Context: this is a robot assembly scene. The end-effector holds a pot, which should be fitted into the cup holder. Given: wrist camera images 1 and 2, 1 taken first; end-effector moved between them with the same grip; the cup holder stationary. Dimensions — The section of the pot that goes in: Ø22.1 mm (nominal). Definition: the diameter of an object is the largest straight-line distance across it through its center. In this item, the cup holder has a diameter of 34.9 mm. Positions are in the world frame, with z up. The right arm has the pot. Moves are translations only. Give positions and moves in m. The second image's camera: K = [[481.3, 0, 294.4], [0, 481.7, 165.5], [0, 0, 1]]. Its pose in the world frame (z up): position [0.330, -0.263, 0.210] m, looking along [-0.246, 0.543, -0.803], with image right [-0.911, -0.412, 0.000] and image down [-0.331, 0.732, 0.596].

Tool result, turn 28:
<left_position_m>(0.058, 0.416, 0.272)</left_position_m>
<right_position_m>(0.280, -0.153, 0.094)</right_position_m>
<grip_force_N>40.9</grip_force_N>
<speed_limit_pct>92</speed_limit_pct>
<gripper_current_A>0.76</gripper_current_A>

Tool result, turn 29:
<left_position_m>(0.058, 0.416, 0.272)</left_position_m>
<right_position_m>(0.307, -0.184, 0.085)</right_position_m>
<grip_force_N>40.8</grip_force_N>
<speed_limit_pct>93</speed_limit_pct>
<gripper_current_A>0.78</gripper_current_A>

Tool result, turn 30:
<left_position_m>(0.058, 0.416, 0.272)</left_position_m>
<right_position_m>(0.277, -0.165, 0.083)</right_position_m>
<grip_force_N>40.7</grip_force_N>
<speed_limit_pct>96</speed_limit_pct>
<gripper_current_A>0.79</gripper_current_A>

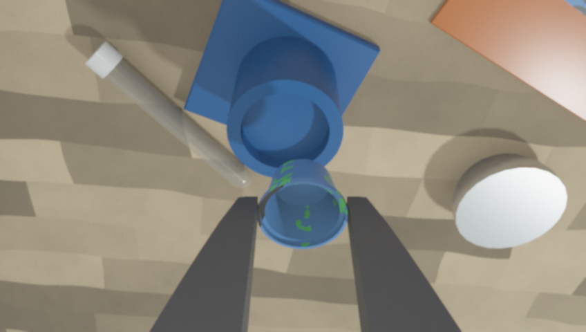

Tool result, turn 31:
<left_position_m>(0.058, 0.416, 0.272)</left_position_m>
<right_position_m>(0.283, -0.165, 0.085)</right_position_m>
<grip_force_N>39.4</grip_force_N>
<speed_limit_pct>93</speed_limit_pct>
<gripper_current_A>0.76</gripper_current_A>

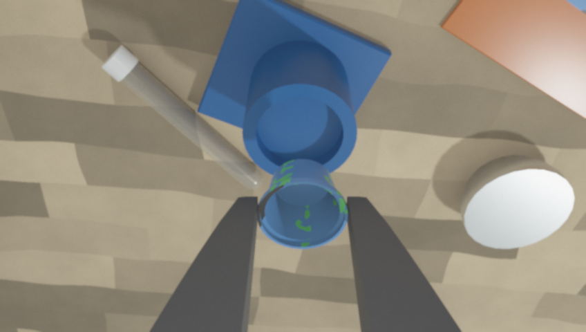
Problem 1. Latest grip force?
39.4 N
